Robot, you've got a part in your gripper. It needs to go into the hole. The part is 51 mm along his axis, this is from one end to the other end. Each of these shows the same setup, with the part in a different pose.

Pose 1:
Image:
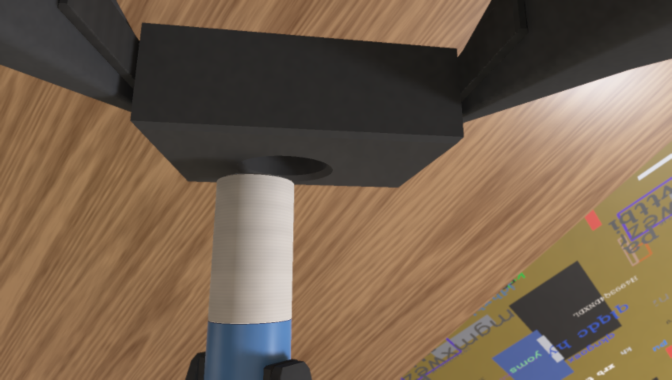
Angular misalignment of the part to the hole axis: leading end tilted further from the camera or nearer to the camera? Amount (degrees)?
0°
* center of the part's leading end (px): (256, 181)
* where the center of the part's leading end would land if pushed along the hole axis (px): (257, 165)
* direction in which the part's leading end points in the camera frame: [0.00, -0.98, 0.22]

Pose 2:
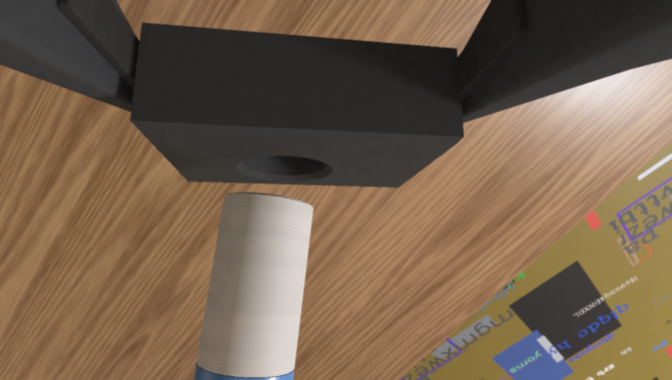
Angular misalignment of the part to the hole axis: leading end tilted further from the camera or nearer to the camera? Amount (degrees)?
nearer, 2°
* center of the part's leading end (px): (269, 200)
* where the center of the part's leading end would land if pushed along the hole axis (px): (271, 149)
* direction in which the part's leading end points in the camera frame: [0.10, -0.97, 0.21]
